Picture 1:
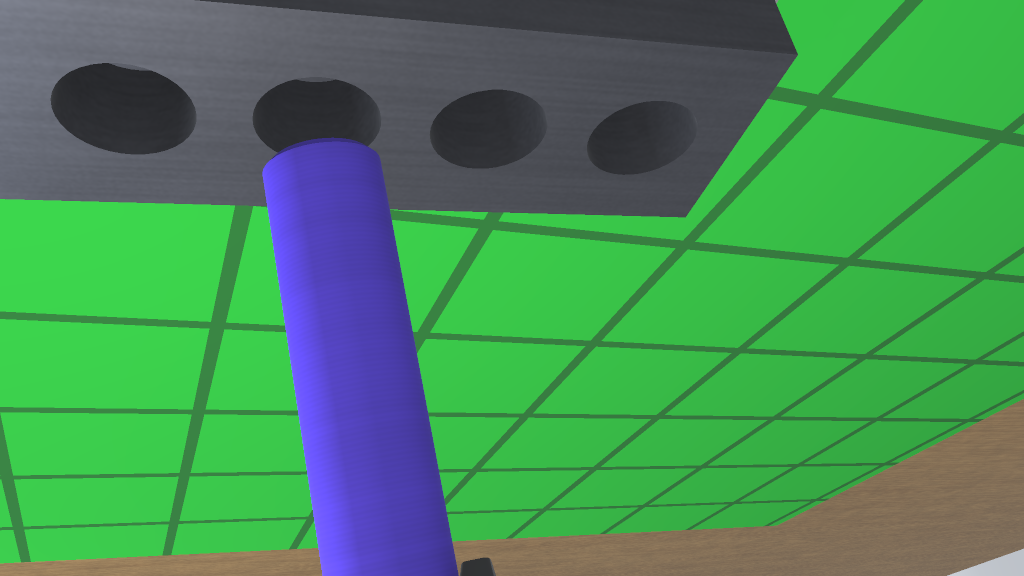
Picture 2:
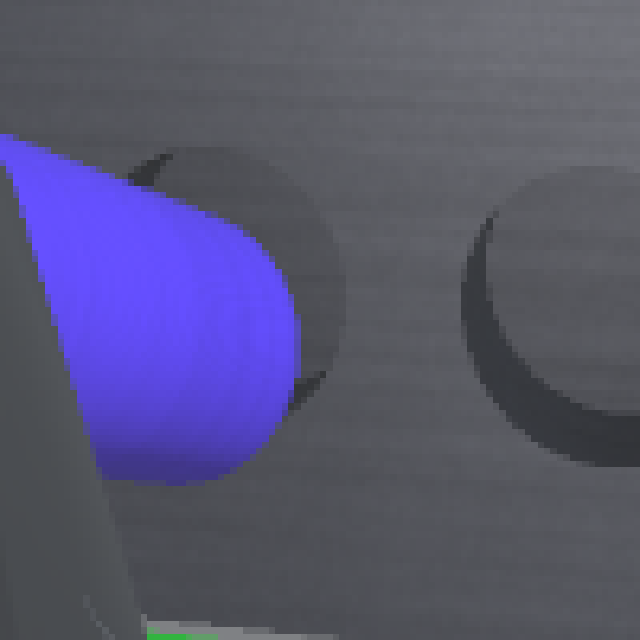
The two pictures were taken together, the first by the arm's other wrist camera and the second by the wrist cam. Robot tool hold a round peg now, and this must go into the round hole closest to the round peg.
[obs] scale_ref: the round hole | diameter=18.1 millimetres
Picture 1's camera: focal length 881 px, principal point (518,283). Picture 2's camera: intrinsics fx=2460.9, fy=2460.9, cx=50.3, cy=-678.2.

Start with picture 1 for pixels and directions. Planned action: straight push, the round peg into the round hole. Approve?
Not yet. Tilt the round peg's tail end 6° left and 14° toward the camera, pivoting on its tip. Shift the round peg 2.0 mm away from the camera. Then push it straight in.
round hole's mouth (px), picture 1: (318,122)
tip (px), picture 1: (321,160)
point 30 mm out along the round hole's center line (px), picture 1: (326,301)
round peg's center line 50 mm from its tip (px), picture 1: (383,530)
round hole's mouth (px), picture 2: (210,289)
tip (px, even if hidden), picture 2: (182,346)
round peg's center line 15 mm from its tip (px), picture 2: (96,324)
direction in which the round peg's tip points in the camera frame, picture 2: [0.38, 0.42, 0.82]
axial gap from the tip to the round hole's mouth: 8.8 mm
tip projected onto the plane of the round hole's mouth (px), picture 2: (211,322)
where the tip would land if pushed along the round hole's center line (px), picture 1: (318,112)
